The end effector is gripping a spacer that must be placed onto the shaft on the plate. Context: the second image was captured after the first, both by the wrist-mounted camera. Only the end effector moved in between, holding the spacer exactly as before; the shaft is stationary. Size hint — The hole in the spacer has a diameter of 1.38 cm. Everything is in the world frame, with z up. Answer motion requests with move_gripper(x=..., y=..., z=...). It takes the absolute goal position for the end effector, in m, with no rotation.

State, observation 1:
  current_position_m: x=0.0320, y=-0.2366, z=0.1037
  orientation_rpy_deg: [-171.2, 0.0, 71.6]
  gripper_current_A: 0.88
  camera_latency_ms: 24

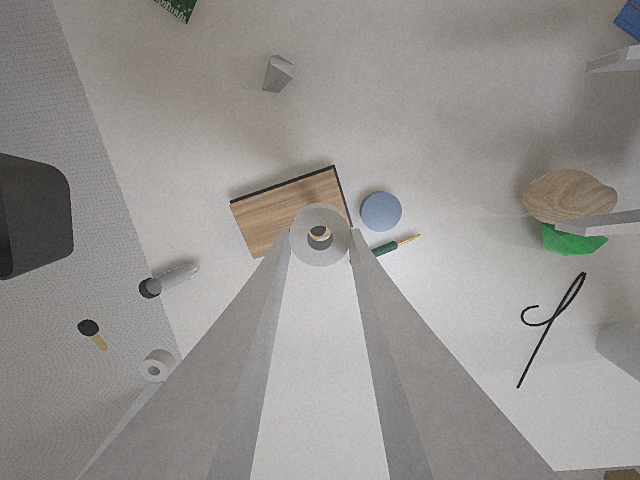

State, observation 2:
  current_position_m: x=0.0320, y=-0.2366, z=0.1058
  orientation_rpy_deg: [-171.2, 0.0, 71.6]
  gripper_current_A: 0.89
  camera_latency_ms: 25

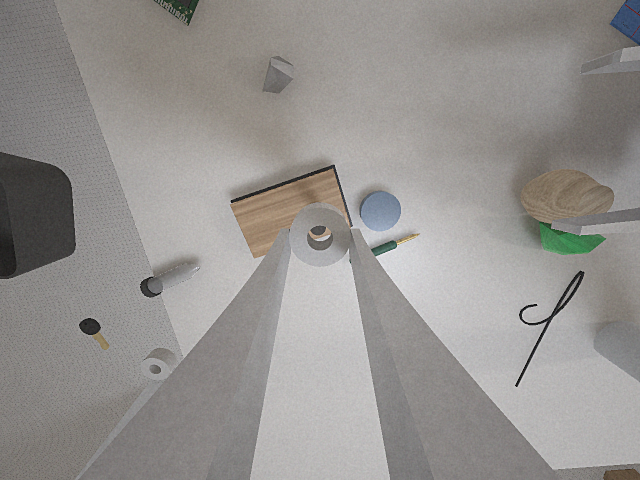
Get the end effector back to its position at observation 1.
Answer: move_gripper(x=0.0320, y=-0.2366, z=0.1037)
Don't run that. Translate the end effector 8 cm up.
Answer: move_gripper(x=0.0320, y=-0.2366, z=0.1858)
